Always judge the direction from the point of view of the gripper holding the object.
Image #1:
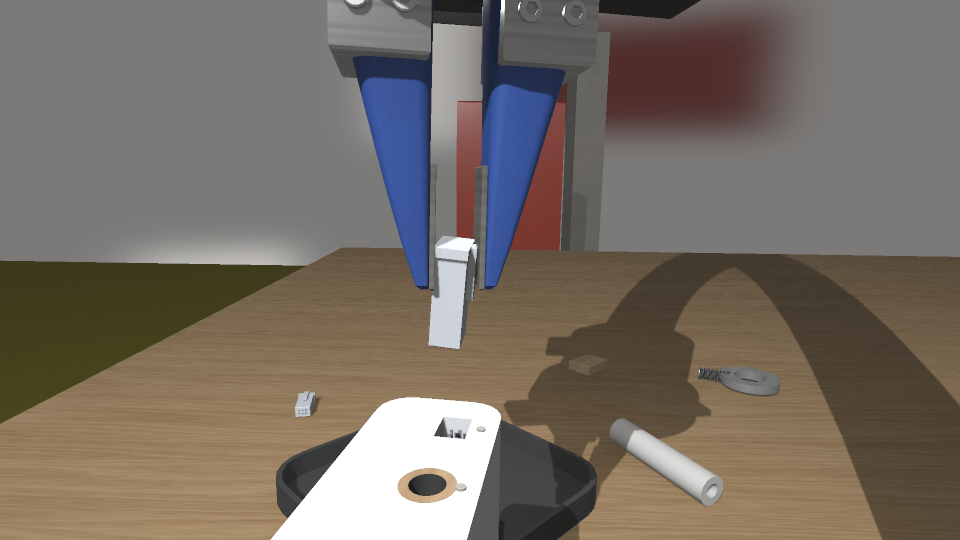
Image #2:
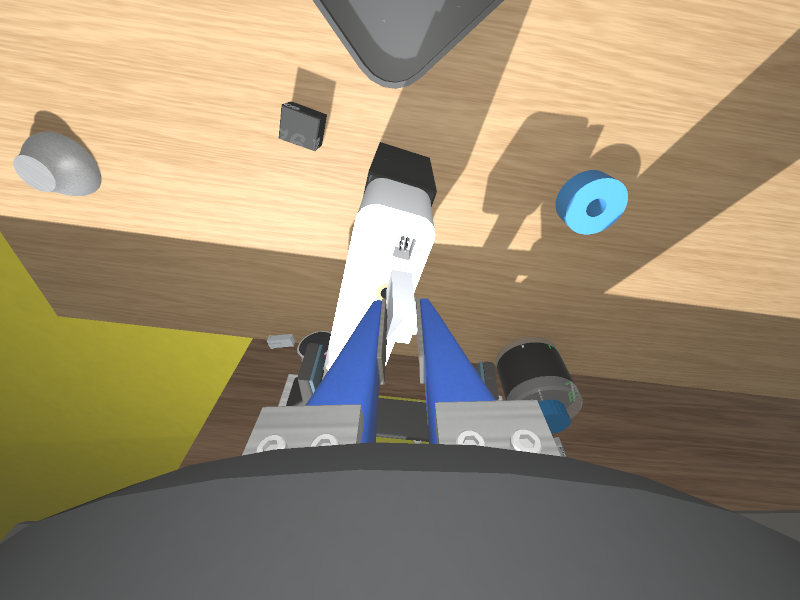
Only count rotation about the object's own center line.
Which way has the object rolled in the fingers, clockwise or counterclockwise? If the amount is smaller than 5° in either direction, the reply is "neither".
Clockwise
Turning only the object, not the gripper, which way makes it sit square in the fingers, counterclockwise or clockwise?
Counterclockwise
